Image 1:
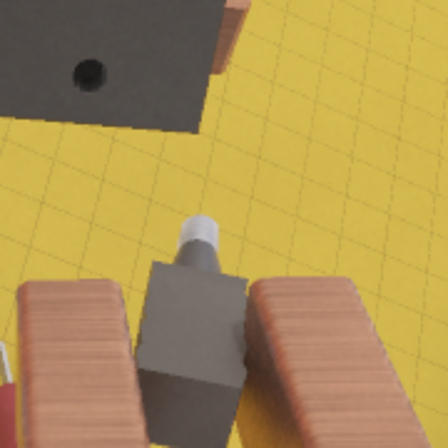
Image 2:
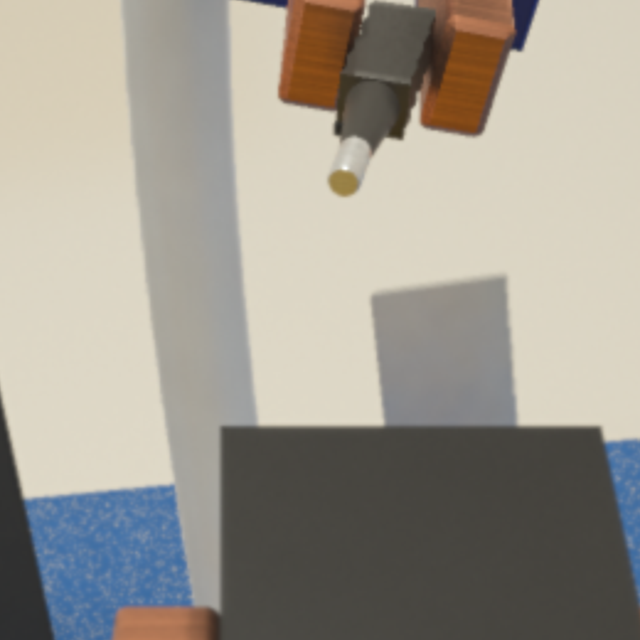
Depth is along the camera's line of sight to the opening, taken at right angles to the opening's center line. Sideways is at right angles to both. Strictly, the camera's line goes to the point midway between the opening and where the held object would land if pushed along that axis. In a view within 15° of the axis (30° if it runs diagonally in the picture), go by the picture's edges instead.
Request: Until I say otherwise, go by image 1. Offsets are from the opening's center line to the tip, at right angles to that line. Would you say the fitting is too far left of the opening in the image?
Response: No
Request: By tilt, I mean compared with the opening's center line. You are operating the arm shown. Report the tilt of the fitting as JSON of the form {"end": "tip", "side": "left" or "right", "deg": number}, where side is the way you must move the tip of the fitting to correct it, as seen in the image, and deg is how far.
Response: {"end": "tip", "side": "left", "deg": 14}
